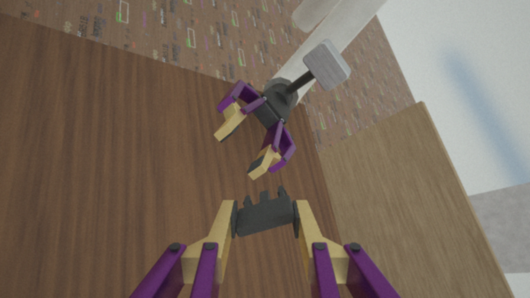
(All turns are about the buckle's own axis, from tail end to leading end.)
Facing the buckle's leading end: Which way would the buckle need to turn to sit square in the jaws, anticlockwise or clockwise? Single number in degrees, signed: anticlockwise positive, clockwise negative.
18
